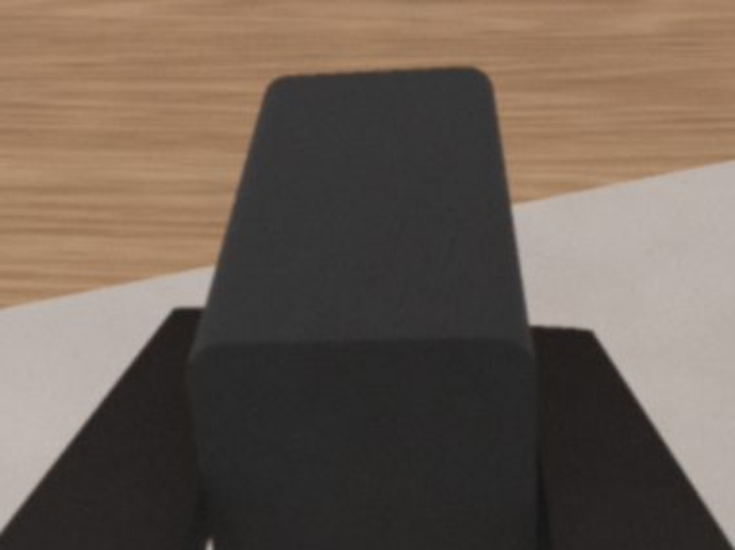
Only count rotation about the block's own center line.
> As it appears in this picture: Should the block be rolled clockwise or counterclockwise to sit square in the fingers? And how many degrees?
5 degrees clockwise
